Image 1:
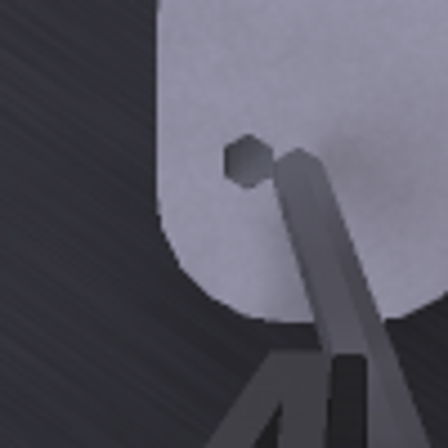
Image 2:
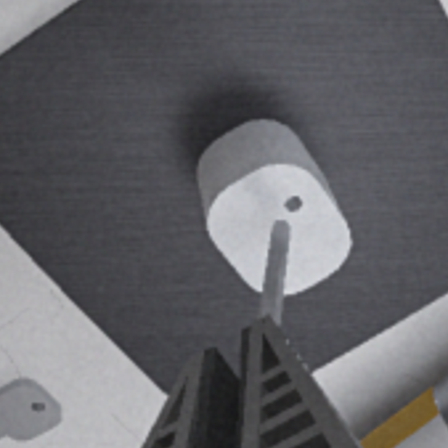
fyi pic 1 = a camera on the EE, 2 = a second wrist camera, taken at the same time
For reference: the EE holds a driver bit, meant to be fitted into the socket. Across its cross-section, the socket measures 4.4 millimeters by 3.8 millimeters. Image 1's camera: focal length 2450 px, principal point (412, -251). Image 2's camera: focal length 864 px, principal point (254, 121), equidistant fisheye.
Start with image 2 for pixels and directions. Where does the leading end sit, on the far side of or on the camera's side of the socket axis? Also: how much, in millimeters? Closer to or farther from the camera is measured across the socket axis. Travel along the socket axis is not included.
Far side, 0.5 mm
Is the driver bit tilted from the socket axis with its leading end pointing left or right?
Right
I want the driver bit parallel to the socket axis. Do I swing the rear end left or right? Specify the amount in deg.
Right, 11 degrees
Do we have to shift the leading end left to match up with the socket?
No
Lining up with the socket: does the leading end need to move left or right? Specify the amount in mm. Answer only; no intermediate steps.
Right, 4.0 mm
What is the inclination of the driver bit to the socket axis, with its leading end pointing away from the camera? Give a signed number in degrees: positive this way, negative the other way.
+11
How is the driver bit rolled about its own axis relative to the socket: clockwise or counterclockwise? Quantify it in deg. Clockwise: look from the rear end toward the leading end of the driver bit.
0 degrees
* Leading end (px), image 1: (297, 172)
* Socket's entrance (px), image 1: (248, 162)
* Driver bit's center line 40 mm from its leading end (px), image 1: (366, 375)
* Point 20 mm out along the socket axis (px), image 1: (228, 179)
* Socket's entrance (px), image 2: (293, 204)
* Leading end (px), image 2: (281, 226)
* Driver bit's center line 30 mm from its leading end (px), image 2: (271, 299)
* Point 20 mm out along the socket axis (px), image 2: (313, 256)
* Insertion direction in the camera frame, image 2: [-0.16, -0.44, 0.89]
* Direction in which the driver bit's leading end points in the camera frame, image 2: [0.09, -0.33, 0.94]
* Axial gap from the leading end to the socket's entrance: 5.6 mm
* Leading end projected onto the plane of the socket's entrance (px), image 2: (276, 212)
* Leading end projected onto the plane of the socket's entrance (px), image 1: (300, 167)
